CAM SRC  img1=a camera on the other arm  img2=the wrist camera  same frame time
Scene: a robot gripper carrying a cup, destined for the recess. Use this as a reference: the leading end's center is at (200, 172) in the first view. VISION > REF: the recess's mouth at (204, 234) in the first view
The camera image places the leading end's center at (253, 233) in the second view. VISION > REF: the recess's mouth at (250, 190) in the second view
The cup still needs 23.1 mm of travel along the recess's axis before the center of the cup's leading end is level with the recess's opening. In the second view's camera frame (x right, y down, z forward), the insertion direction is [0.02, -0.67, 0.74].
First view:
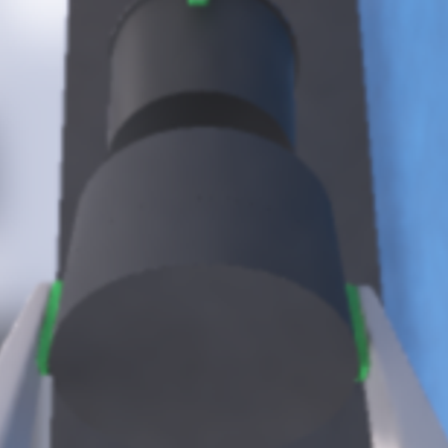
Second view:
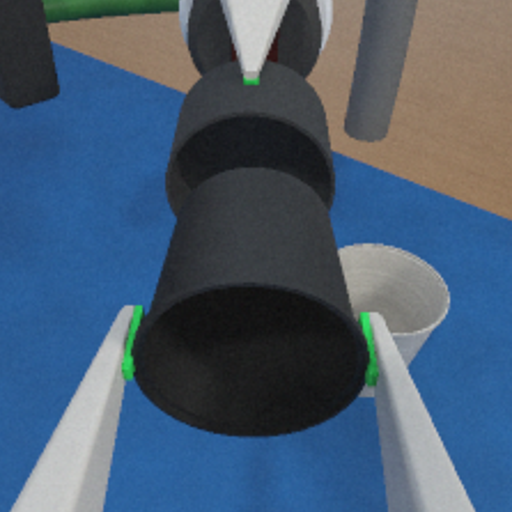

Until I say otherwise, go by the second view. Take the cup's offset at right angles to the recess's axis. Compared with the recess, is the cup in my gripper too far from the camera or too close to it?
It's too close to the camera.

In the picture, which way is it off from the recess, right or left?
right

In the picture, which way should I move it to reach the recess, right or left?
left

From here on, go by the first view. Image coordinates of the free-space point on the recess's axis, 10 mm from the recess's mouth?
(205, 203)

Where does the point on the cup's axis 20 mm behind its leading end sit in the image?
(201, 124)

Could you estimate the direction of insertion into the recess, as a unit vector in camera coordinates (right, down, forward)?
[-0.02, 0.68, -0.74]

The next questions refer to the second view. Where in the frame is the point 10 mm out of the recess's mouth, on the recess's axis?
(249, 209)

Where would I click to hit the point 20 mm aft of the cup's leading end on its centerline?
(252, 282)

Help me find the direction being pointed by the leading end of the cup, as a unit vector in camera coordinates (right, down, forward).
[0.02, -0.67, 0.74]

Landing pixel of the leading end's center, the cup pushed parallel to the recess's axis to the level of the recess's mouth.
(255, 187)

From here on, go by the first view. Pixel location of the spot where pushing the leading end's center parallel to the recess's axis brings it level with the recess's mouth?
(199, 239)
